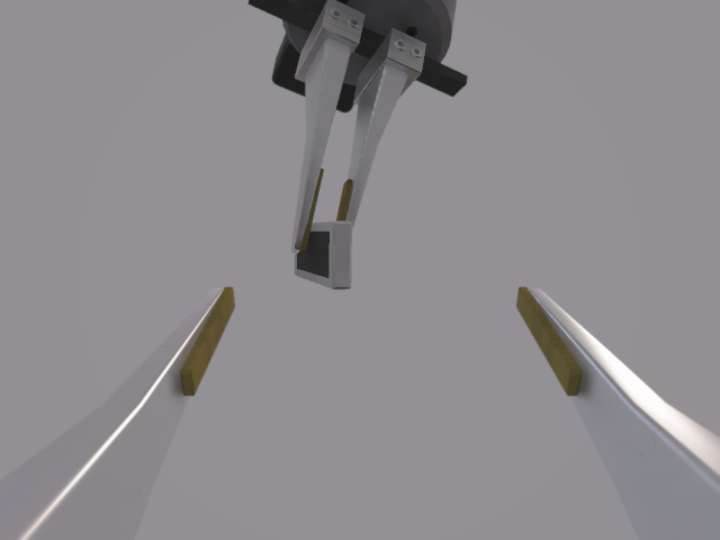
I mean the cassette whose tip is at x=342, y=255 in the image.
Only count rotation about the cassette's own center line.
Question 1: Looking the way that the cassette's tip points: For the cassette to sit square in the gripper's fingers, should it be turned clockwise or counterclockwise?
Counterclockwise

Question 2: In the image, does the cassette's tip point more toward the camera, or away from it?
Toward

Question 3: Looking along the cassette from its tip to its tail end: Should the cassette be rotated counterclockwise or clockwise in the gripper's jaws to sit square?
Clockwise
